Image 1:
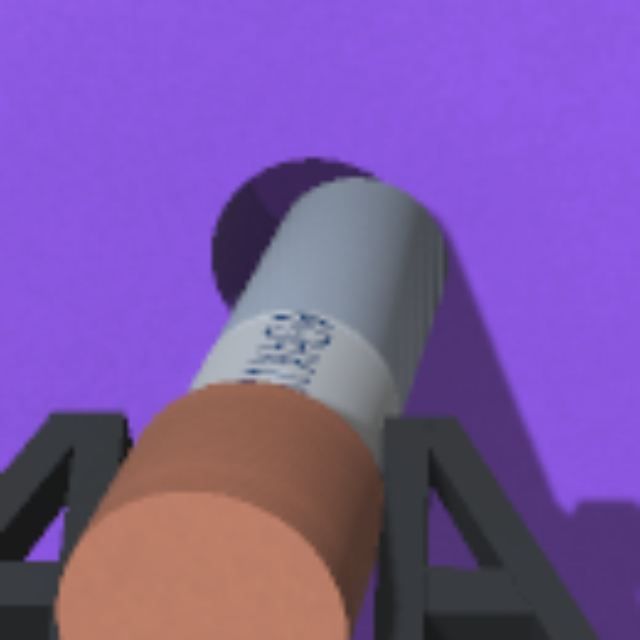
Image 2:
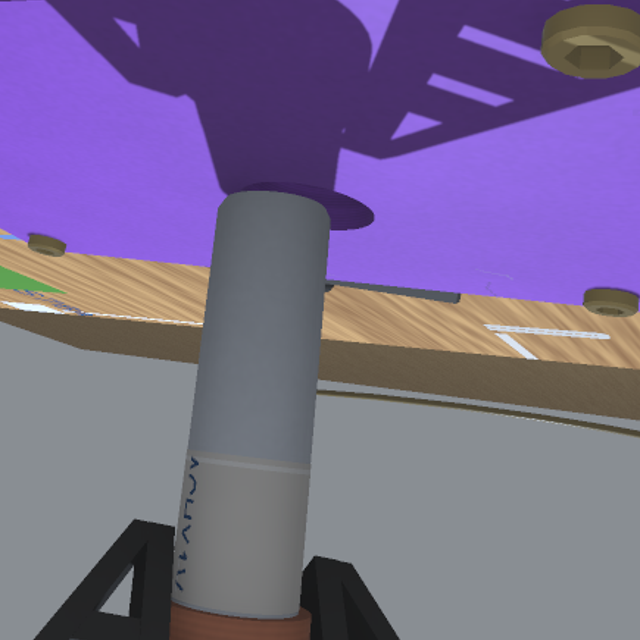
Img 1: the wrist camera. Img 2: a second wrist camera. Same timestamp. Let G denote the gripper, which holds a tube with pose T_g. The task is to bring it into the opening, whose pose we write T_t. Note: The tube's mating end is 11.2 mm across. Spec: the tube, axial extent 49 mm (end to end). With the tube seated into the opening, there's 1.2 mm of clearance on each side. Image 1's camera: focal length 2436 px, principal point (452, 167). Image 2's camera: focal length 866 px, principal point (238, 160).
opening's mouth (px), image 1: (316, 258)
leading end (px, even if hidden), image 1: (363, 255)
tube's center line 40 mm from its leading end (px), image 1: (238, 540)
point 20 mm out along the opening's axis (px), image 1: (289, 384)
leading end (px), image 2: (274, 206)
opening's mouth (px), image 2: (306, 207)
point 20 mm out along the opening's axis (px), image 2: (268, 410)
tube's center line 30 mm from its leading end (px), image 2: (241, 530)
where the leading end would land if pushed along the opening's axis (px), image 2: (276, 200)
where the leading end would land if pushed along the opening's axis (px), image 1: (363, 252)

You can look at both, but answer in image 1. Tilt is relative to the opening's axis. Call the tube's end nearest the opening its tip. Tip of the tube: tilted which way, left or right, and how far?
5.4° to the right

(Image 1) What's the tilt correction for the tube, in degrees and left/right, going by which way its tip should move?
5.4° left

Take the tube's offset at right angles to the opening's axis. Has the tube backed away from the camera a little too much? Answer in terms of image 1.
No

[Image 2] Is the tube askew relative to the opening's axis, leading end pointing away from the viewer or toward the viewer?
toward

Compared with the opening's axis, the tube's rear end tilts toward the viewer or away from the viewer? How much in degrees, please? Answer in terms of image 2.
away, 1.9°
